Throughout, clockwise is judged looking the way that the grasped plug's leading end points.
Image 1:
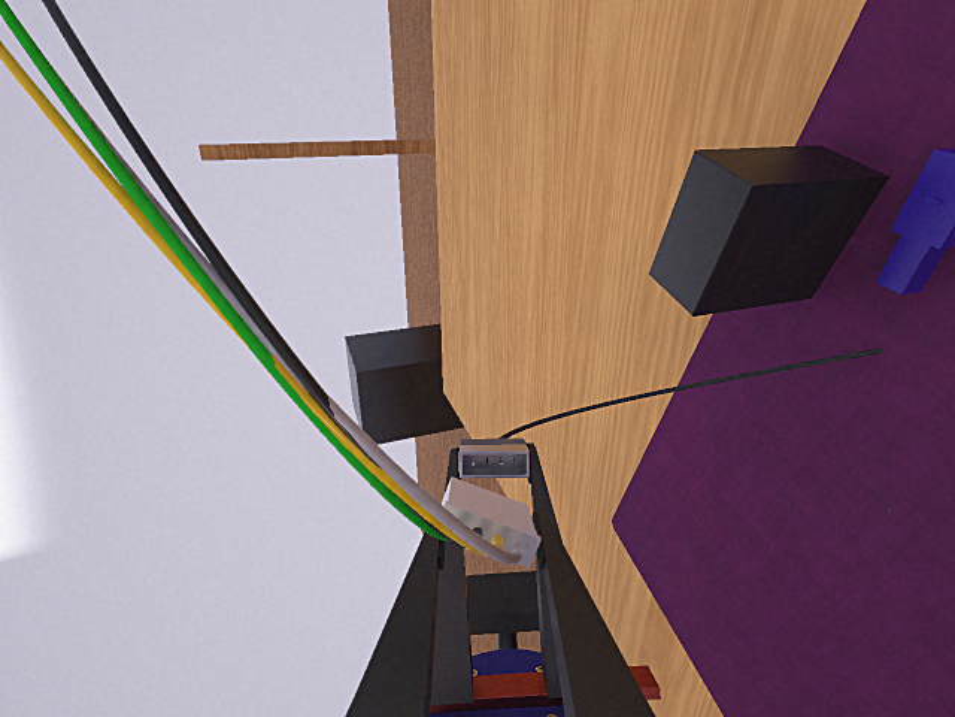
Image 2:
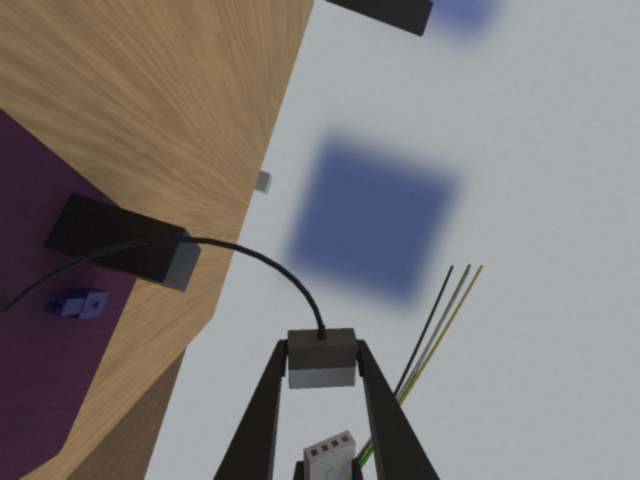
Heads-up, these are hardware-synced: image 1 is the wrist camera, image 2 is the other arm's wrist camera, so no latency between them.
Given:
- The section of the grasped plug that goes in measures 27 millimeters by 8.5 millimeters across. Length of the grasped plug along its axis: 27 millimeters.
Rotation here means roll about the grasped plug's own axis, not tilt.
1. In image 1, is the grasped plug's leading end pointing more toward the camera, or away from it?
away

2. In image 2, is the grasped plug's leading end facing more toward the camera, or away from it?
toward

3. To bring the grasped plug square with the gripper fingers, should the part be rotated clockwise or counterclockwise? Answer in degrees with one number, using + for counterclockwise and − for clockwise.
22

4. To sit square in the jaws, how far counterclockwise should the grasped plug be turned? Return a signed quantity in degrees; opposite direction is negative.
22
